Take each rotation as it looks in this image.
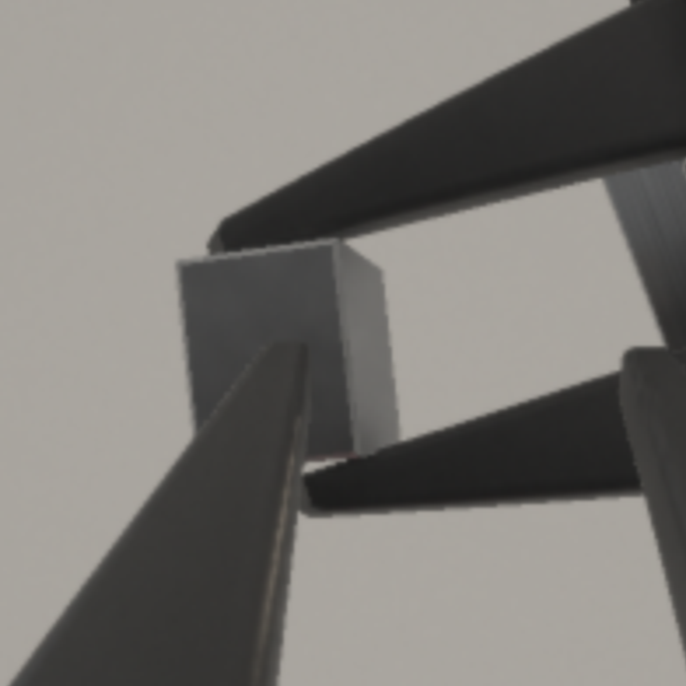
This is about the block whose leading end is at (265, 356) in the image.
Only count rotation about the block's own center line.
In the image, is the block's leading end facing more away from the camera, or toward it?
toward
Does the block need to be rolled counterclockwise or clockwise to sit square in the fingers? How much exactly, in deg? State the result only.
counterclockwise, 14°
